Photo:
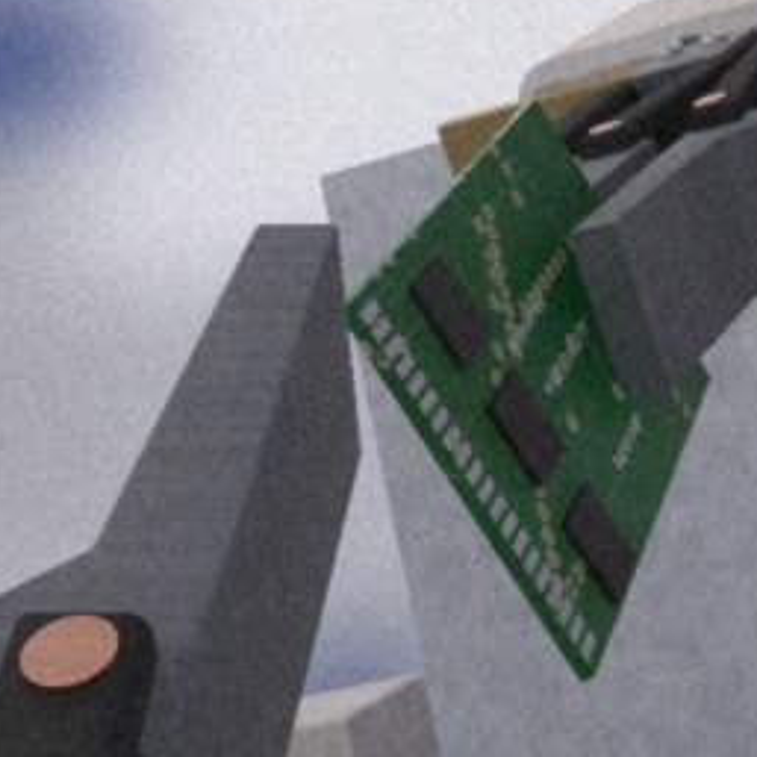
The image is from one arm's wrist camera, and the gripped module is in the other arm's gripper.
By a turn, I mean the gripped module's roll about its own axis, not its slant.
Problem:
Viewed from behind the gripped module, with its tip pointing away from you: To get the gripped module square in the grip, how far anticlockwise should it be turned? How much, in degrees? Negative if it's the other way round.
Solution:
12
